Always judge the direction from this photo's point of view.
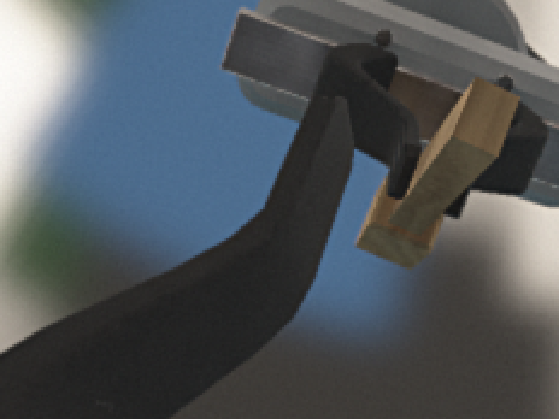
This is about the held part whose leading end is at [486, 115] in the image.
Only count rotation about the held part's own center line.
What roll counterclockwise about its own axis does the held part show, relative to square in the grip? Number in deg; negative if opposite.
-5
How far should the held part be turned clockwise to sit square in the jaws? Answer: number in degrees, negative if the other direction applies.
-5
